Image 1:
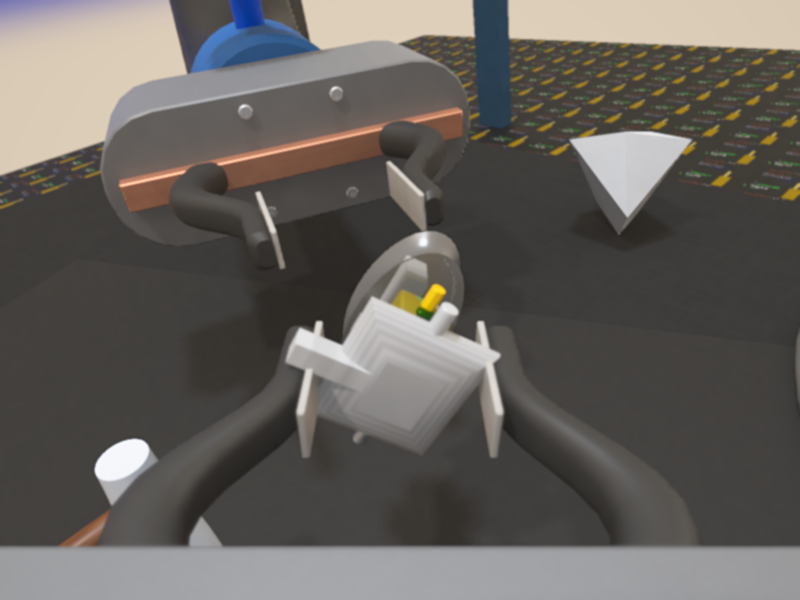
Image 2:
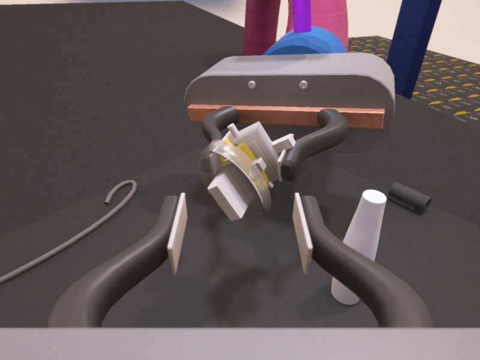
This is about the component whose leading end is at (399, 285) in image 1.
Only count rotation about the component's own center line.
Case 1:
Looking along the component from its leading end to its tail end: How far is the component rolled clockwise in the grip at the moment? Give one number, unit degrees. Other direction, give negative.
-28
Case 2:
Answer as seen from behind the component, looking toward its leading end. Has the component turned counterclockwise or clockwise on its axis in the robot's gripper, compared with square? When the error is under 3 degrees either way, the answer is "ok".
clockwise
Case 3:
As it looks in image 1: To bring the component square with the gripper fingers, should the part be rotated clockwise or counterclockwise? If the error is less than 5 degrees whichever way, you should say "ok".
counterclockwise
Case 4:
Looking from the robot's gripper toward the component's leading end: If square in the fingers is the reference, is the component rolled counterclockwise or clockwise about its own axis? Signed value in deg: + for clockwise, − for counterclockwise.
28
